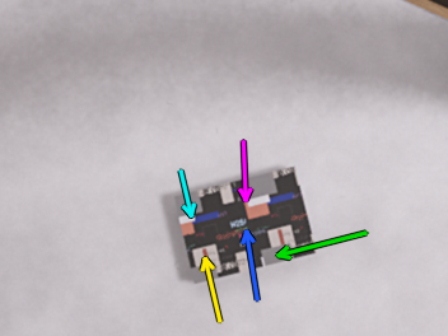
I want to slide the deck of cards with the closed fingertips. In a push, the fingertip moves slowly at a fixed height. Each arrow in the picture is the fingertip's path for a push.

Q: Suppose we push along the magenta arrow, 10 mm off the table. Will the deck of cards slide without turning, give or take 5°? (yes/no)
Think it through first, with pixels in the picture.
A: The push goes from (243, 141) to (245, 199).
In the picture, it goes mostly down.
The center of mass is at (245, 224).
The push's line passes through the center of mass.
Pushing down, through the center of mass, slides it with almost no turn.
Answer: yes
